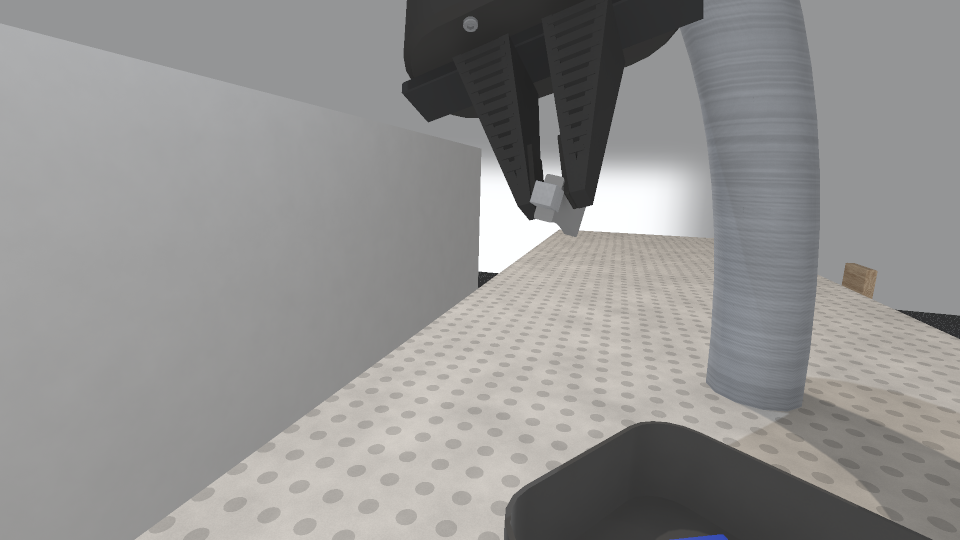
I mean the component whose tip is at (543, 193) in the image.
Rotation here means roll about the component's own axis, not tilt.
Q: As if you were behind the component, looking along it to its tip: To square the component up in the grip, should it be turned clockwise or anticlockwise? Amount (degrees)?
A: clockwise, 27.5 deg
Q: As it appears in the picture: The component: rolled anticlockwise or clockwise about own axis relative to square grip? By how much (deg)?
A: clockwise, 27.5 deg
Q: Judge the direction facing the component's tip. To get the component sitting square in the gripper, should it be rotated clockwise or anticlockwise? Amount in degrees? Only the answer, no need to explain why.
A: anticlockwise, 27.5 deg
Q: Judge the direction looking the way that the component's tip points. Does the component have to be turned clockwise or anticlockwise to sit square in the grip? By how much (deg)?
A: clockwise, 27.5 deg
